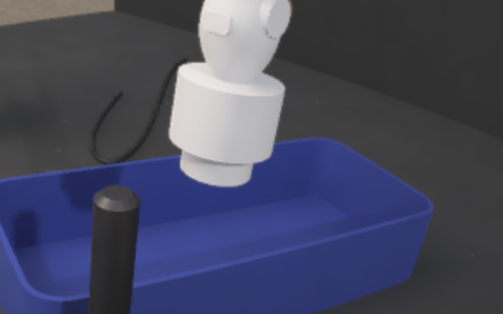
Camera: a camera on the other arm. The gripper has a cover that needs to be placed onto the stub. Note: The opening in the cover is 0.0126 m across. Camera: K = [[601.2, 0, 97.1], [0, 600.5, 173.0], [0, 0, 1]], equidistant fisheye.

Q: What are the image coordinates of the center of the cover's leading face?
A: [215, 170]

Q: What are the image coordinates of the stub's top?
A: [117, 192]

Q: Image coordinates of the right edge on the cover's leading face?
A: [249, 176]

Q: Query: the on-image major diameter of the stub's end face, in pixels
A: 32 px

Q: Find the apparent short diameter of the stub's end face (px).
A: 15 px

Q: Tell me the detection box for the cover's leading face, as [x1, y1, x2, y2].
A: [180, 155, 250, 187]

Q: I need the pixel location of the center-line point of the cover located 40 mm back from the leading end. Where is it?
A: [239, 32]

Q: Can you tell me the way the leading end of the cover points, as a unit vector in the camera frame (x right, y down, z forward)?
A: [-0.09, 0.90, 0.43]

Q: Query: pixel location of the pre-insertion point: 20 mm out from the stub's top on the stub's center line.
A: [122, 121]

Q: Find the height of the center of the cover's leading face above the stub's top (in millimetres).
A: 0.7 mm

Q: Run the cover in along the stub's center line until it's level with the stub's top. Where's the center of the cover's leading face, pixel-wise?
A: [214, 172]

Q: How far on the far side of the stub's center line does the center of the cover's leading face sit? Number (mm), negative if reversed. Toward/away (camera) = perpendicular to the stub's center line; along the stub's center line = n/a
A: 18.0

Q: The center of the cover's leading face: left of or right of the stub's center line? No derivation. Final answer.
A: right

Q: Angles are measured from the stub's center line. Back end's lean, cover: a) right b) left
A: a
